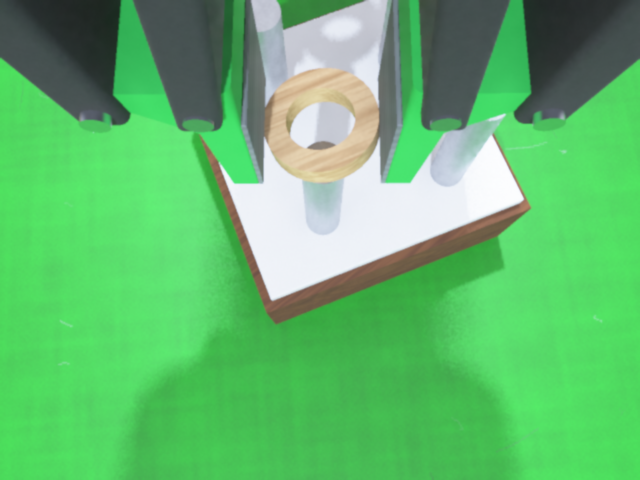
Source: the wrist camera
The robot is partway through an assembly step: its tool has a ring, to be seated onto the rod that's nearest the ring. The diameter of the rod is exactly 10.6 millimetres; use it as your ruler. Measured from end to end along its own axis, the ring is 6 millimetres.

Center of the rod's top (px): [323, 162]
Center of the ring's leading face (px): [323, 131]
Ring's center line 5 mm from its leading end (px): [320, 119]
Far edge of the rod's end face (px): [323, 141]
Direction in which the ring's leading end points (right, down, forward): [0.13, 0.31, 0.94]
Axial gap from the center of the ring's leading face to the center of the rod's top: 9.3 mm
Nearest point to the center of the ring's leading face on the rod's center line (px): [323, 146]
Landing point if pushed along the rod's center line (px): [323, 147]
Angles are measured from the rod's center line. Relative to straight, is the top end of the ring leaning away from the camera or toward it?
It leans 5 degrees away from the camera.
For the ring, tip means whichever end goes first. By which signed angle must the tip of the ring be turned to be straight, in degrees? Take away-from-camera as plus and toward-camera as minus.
+5°
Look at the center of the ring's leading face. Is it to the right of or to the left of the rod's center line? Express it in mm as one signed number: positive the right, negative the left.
+0.1
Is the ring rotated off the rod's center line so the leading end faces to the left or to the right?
Right
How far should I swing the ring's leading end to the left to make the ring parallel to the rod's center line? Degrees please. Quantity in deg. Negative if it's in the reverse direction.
+8
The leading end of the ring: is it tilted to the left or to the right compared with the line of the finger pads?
Right
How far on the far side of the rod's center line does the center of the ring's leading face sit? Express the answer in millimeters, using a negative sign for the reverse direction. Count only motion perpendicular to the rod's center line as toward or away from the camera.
+3.6
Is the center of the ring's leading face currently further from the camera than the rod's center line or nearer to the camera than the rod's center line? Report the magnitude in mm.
3.6 mm further
